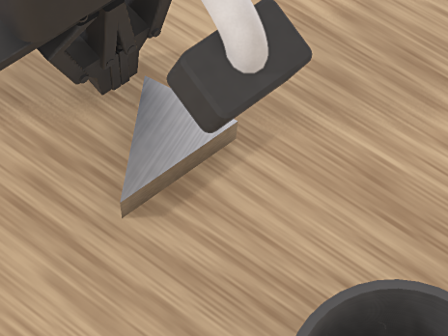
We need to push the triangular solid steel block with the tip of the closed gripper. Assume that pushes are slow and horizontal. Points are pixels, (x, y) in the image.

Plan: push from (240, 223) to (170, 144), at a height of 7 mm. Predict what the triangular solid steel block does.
It slides along with almost no turn.
